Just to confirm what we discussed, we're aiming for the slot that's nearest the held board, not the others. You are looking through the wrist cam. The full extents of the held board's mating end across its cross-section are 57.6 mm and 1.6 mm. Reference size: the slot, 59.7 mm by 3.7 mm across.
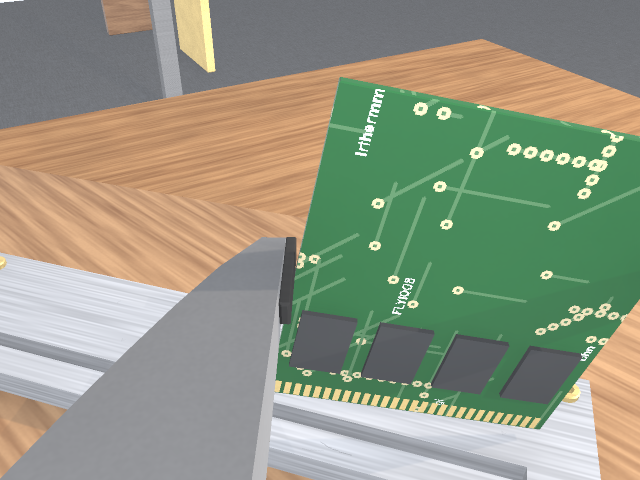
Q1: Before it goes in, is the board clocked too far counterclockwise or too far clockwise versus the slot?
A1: counterclockwise
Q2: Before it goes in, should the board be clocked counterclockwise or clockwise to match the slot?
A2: clockwise
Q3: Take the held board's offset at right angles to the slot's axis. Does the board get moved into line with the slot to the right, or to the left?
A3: left
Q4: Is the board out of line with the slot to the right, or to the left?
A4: right
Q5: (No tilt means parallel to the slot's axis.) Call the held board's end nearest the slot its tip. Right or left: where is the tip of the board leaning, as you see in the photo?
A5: left
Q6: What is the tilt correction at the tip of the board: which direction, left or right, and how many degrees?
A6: Right, 11°
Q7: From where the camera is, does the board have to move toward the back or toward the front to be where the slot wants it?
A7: front
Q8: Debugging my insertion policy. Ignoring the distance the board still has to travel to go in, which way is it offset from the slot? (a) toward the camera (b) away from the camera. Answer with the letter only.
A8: b
